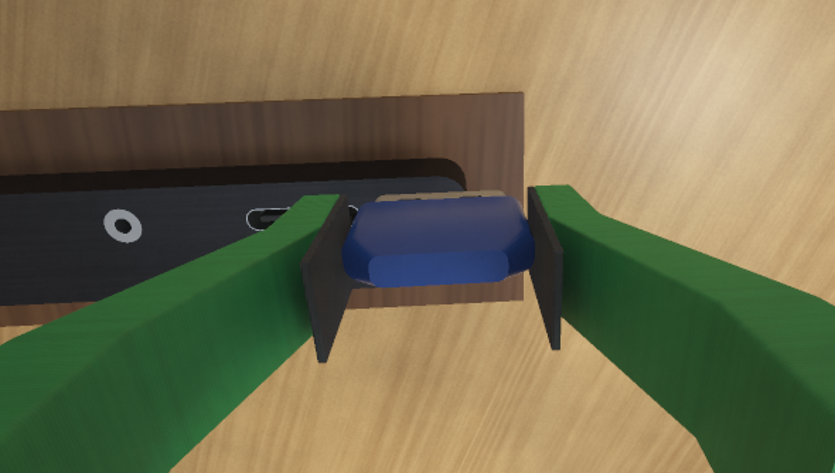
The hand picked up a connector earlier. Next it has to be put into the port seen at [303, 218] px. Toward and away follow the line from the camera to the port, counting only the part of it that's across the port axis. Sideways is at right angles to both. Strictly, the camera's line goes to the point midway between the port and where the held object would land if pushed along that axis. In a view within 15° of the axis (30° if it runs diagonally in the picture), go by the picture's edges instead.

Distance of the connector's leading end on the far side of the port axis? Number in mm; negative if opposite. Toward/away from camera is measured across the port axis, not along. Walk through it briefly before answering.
Leading end at [441, 203], port at [303, 218]
Gap along the axis ≈ 27.8 mm
Pushed straight in, it lands at [442, 171]
Its miss has a component of 97.5 px nearer to the camera
Scale that way ≈ 3.34 px/mm
Offset = 97.5 / 3.34 = 29.2 mm
Final answer: -29.2

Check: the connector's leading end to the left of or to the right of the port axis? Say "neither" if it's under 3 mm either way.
right

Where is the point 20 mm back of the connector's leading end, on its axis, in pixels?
[440, 234]

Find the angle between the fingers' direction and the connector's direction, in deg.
0

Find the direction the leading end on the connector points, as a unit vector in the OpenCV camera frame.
[-0.06, -0.42, 0.90]

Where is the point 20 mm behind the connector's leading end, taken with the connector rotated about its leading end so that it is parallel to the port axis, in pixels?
[439, 234]

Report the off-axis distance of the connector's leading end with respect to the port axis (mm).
42.1
